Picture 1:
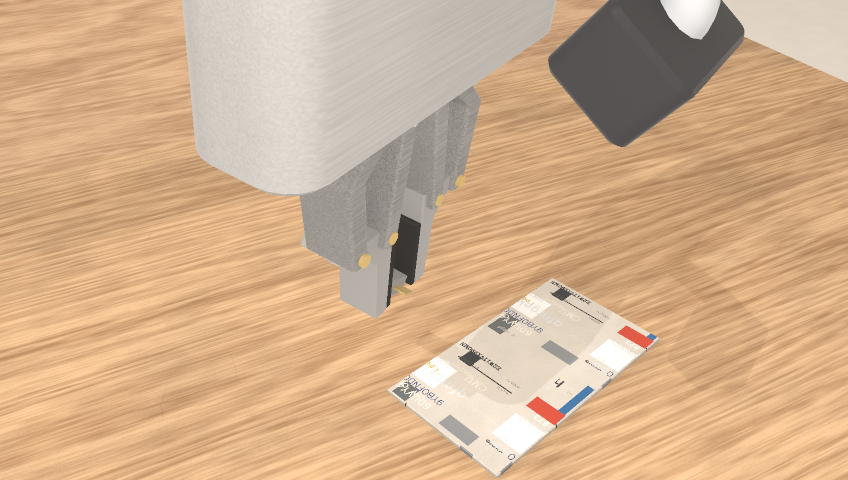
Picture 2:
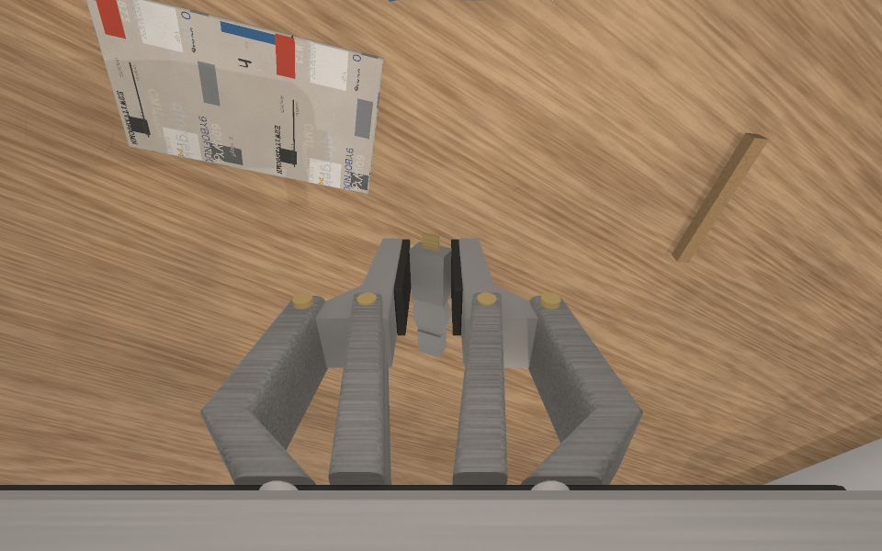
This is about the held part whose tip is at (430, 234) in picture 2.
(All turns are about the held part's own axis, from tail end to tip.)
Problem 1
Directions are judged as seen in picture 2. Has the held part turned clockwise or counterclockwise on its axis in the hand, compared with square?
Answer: Clockwise
